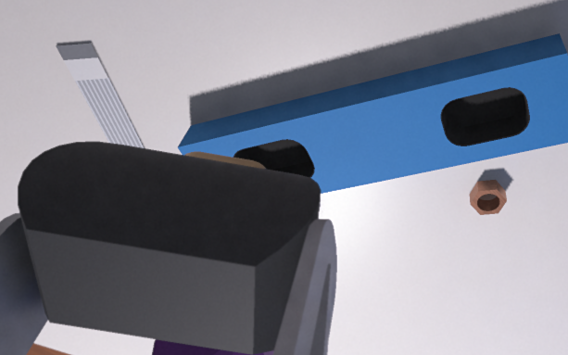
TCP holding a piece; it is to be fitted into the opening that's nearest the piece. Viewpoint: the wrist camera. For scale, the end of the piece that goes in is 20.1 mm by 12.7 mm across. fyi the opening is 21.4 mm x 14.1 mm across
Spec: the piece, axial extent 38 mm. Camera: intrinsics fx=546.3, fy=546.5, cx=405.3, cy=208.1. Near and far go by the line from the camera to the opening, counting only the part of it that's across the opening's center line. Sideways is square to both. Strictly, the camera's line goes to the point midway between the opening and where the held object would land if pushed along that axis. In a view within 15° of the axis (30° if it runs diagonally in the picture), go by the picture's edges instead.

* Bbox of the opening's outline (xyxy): [233, 140, 313, 188]

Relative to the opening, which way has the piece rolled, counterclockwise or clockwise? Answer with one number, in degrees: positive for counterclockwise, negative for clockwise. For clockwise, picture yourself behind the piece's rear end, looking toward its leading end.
-25

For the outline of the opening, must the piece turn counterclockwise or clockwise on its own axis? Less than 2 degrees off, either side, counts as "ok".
Counterclockwise
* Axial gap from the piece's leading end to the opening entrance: 27 mm

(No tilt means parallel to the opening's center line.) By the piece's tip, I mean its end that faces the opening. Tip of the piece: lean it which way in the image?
Left

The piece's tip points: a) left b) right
b

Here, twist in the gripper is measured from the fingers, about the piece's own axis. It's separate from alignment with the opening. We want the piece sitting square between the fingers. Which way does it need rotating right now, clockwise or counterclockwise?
It needs rotating counterclockwise, by 10°.

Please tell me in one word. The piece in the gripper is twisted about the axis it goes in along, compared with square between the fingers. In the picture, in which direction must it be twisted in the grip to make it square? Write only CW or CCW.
CCW
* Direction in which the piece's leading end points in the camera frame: [0.06, -0.53, 0.85]
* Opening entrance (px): (273, 165)
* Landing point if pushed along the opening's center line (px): (257, 114)
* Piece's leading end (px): (227, 180)
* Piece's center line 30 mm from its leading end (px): (169, 263)

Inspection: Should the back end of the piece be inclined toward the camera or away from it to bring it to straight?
The back end should be inclined 8° away from the camera.

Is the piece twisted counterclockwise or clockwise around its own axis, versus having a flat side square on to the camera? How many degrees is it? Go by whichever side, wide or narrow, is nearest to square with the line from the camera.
Counterclockwise, 28 degrees

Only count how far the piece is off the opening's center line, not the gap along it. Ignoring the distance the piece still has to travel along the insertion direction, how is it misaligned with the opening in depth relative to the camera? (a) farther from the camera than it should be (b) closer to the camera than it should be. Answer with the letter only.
b

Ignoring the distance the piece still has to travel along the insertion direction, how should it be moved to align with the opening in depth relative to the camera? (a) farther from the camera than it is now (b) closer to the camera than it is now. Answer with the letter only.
a
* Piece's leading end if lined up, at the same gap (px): (248, 234)
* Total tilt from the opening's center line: 10 degrees
